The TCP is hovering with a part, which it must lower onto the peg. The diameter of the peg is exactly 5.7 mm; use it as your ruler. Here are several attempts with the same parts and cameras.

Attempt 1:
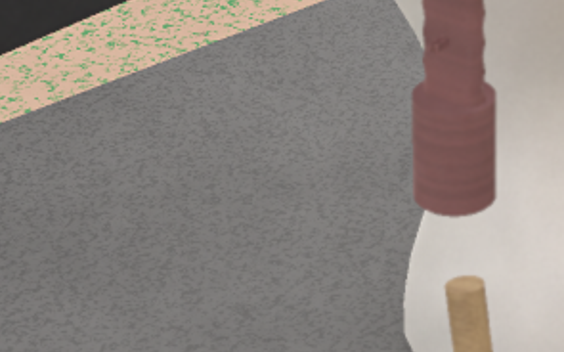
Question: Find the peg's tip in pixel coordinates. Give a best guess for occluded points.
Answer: (464, 284)
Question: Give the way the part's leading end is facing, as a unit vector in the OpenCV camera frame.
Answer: [-0.07, 0.84, 0.54]

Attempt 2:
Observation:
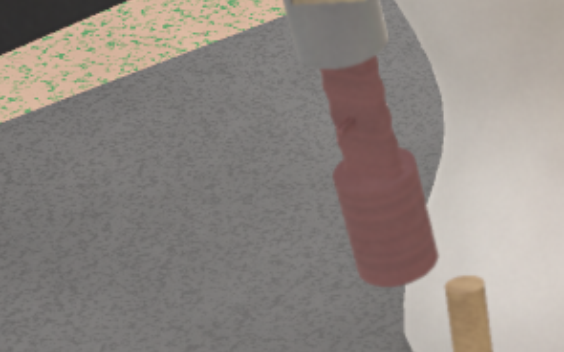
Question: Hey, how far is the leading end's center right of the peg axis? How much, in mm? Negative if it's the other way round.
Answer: -8.9
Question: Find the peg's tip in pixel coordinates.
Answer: (464, 284)
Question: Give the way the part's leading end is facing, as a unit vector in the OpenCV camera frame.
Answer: [0.11, 0.81, 0.58]

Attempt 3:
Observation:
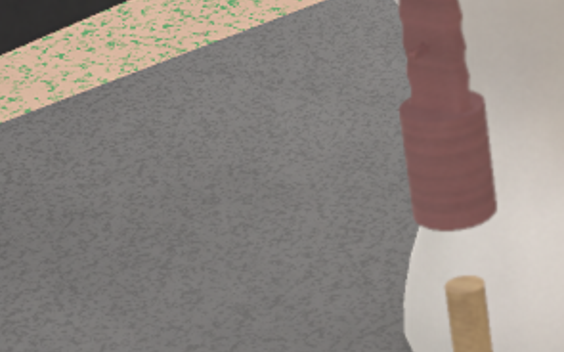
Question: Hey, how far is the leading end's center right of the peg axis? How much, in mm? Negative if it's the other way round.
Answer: 0.0
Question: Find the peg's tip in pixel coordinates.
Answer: (464, 284)
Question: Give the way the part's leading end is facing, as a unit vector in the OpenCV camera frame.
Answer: [0.05, 0.89, 0.45]

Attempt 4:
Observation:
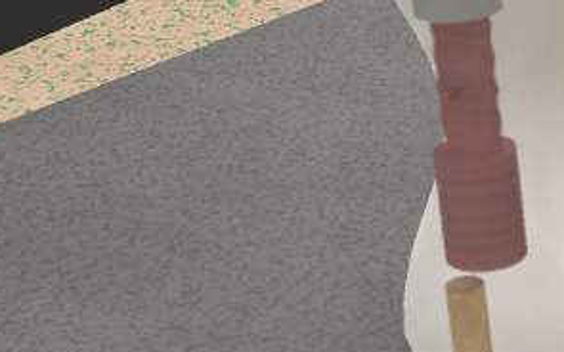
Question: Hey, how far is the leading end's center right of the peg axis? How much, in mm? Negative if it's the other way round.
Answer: 3.6
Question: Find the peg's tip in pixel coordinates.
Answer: (464, 284)
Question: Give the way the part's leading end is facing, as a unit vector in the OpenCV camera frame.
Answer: [0.06, 0.92, 0.38]

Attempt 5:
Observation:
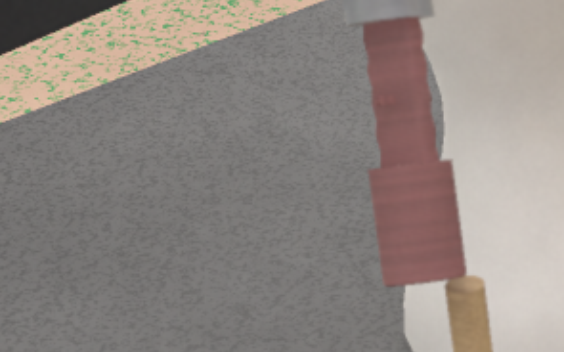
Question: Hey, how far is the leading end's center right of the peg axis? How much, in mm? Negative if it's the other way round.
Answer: -5.4
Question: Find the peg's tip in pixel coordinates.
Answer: (464, 284)
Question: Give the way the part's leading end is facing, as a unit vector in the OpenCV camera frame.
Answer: [0.12, 0.99, 0.07]

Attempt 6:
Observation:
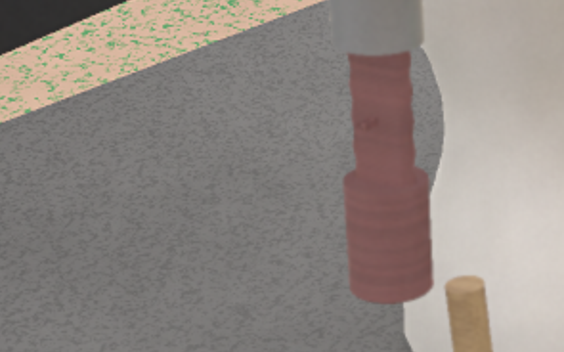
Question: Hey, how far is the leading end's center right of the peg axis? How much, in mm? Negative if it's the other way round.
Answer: -10.2
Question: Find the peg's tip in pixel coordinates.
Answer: (464, 284)
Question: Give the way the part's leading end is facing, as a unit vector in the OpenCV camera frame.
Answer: [-0.02, 0.91, 0.41]

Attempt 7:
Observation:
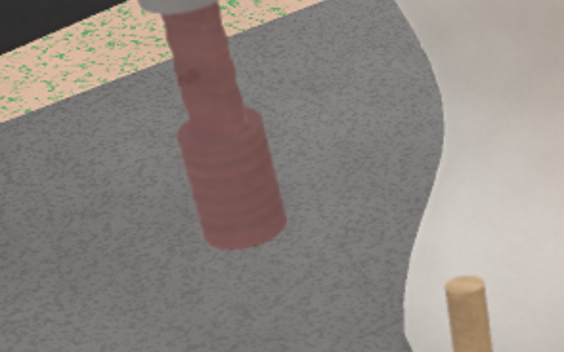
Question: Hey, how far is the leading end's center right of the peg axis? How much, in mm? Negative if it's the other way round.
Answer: -29.2
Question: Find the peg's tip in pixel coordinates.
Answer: (464, 284)
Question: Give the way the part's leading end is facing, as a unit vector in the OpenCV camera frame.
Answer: [0.11, 0.85, 0.52]

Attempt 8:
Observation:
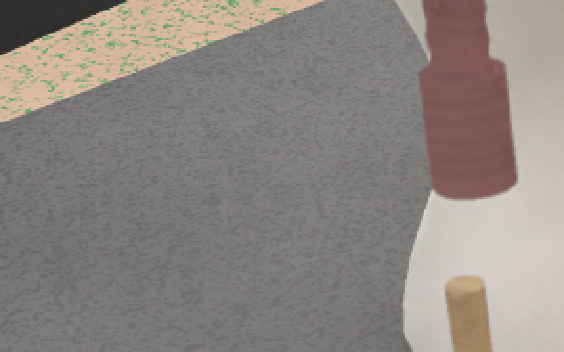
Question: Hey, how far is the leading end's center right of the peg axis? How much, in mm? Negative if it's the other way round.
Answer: 3.2
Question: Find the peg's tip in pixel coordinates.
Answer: (464, 284)
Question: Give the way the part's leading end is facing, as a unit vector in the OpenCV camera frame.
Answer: [0.07, 0.93, 0.37]
